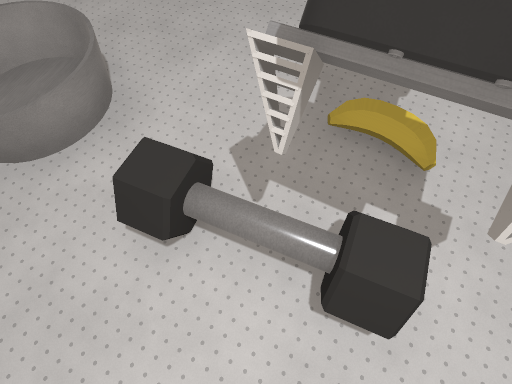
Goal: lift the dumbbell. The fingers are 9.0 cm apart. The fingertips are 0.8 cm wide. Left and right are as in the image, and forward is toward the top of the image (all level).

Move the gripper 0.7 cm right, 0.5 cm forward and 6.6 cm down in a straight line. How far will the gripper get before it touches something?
All the way
